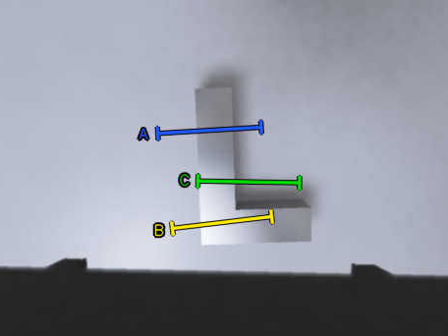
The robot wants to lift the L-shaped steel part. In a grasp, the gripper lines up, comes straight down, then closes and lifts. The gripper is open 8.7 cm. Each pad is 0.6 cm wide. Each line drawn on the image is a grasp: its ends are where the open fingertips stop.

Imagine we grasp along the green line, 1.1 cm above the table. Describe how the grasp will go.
It's held firmly, and lifts cleanly.
